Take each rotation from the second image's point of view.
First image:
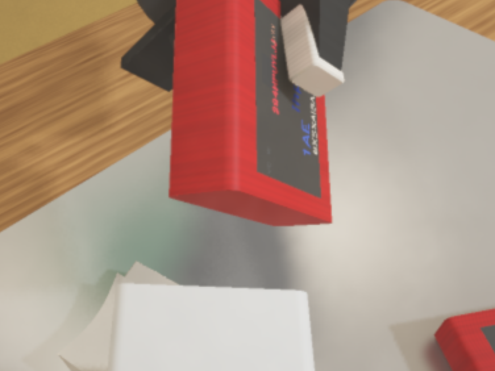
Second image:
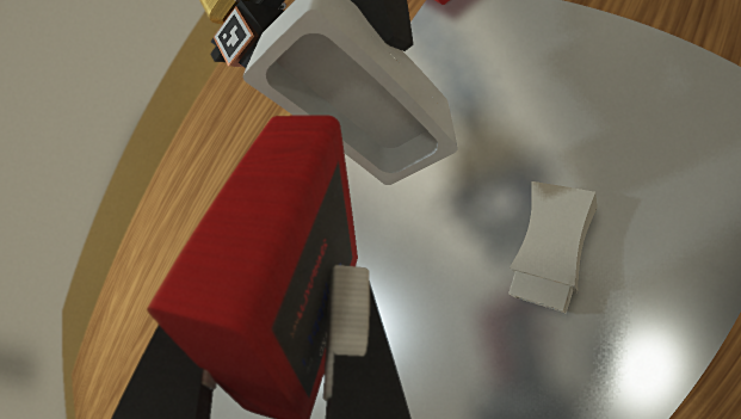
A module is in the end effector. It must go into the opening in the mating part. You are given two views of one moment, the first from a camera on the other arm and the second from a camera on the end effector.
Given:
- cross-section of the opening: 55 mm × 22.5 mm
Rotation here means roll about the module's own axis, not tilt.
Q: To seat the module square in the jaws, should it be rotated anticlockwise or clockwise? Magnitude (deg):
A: Clockwise, 13 deg
